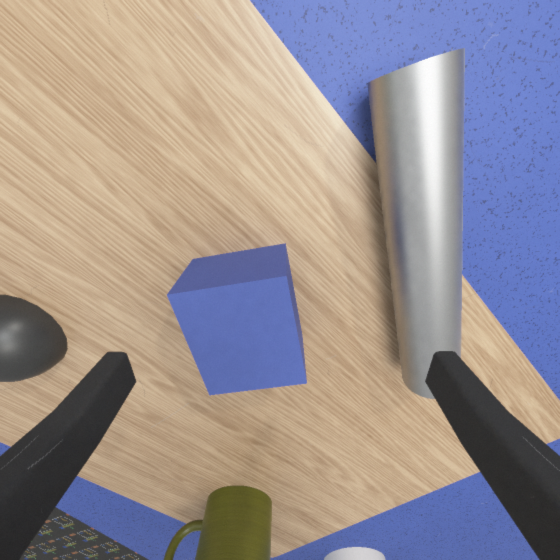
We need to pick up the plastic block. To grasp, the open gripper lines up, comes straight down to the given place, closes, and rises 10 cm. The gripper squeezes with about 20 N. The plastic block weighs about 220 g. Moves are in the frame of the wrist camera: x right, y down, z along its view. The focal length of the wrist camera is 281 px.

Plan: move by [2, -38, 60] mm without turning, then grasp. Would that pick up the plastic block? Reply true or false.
false
